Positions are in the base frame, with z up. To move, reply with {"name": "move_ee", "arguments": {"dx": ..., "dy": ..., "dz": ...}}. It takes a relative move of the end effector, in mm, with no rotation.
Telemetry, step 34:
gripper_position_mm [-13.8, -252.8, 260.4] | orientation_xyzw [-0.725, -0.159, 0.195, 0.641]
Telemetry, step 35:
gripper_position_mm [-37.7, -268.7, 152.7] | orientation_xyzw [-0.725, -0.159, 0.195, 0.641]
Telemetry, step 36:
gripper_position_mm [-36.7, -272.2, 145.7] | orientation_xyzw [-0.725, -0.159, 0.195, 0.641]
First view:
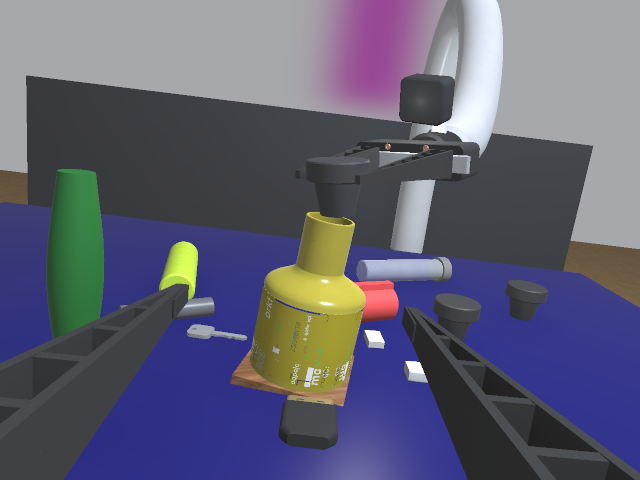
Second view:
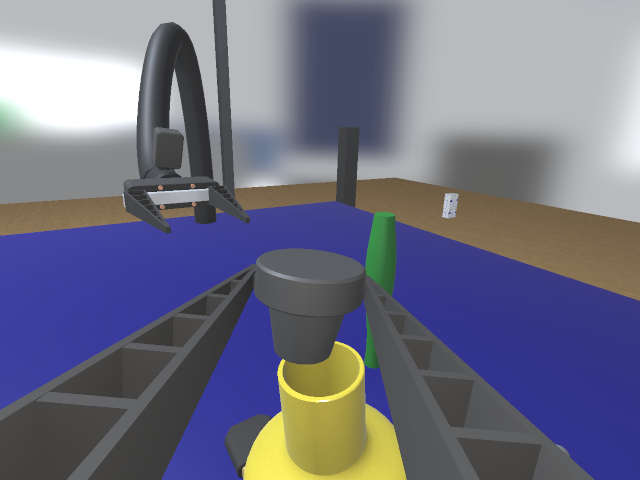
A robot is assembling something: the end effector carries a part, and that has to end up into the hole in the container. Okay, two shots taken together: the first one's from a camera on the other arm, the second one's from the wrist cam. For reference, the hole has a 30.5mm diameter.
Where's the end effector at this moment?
[-36.7, -272.2, 145.7]
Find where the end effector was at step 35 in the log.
[-37.7, -268.7, 152.7]
